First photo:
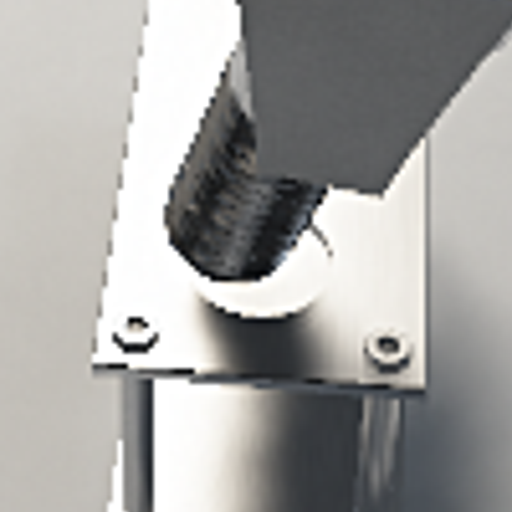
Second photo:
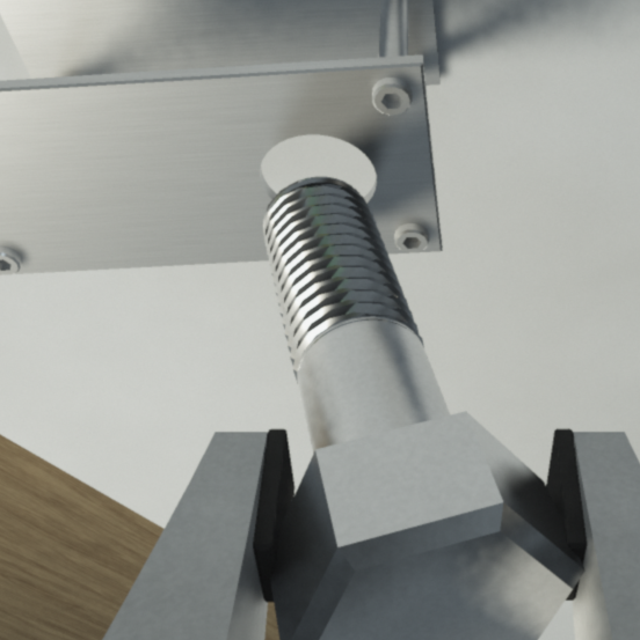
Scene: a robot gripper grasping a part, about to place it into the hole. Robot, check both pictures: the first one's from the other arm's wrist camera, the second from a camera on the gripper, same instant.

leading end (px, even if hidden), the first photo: x=228, y=223
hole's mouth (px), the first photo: x=260, y=258
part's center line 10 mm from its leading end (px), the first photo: x=244, y=192
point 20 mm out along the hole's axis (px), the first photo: x=263, y=162
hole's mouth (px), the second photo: x=318, y=178
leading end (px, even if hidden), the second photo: x=316, y=222
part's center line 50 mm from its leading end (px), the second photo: x=372, y=401
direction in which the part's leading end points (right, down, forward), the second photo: [-0.26, -0.59, 0.76]
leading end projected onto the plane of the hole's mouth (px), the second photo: x=319, y=197
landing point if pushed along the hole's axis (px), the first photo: x=228, y=253
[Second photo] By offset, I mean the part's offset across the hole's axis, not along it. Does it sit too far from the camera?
Yes.
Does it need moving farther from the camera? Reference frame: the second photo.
No.
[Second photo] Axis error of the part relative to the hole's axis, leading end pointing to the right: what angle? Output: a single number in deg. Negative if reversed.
-11
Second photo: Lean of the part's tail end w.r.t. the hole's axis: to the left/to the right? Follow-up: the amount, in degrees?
right, 11 deg
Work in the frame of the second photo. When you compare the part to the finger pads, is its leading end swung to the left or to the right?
left
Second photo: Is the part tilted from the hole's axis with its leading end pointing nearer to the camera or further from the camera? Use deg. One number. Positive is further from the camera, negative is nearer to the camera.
17
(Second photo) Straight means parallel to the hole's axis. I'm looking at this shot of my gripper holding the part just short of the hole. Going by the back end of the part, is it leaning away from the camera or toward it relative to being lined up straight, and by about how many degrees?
Toward the camera, 17°
